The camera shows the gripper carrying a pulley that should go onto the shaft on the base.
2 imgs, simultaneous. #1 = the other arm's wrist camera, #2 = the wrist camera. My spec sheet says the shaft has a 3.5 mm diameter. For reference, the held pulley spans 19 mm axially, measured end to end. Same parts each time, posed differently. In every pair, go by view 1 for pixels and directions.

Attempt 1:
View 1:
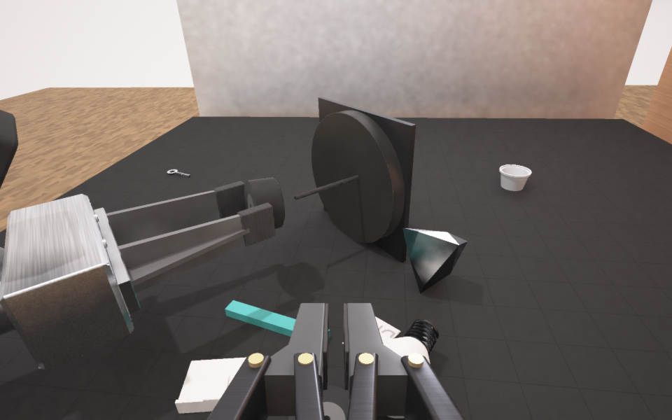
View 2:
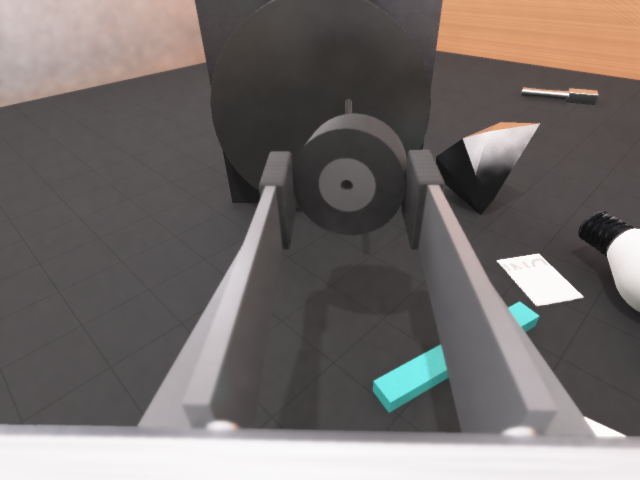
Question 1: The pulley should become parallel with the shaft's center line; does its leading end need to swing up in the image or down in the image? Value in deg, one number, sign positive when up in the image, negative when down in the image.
10
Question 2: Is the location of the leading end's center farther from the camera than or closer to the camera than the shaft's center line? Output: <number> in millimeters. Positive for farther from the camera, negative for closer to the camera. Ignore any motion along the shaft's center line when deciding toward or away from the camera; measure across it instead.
-1.2
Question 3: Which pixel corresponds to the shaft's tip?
(294, 197)
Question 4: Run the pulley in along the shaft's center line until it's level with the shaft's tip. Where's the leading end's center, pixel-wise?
(295, 196)

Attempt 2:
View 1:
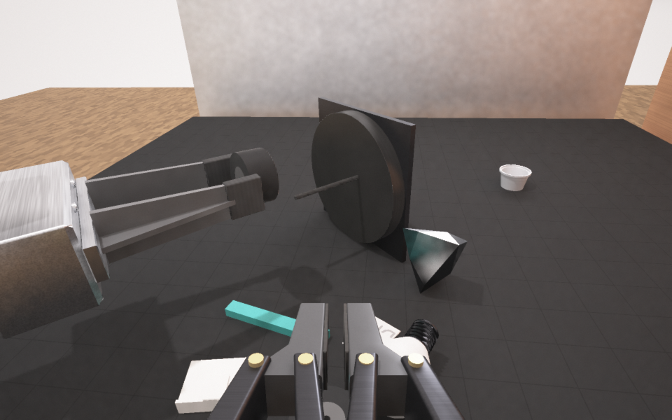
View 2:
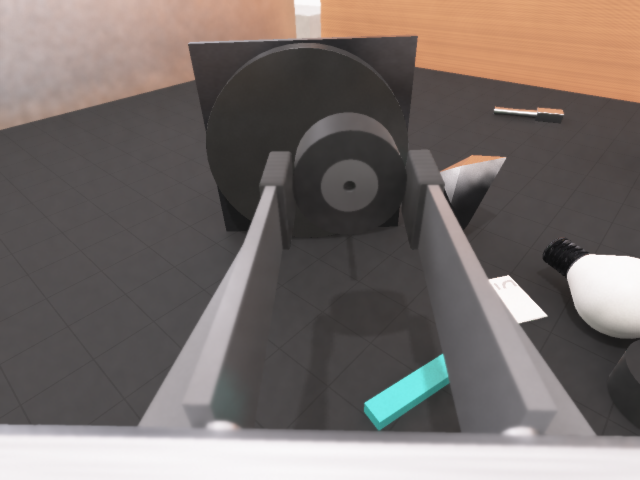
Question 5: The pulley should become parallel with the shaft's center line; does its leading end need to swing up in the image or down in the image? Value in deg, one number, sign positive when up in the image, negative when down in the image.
3
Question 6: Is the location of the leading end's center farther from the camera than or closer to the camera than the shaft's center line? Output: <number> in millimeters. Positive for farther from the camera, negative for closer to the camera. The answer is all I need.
-13.0
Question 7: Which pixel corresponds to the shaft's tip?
(294, 197)
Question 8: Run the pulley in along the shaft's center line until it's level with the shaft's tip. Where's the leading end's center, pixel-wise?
(293, 166)

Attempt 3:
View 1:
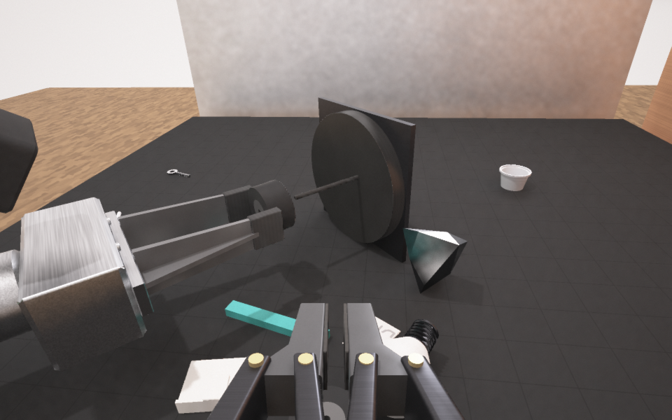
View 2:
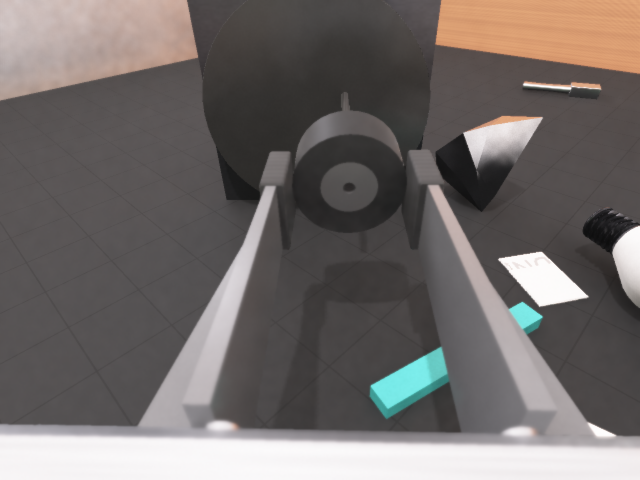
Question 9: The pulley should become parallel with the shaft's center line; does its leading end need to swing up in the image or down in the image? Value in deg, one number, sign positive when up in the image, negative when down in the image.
-2
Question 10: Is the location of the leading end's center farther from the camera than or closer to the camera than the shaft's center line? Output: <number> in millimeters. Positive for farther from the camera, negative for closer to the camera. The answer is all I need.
0.8
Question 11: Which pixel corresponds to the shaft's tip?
(294, 197)
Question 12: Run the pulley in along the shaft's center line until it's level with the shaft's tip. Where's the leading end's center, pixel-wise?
(294, 199)
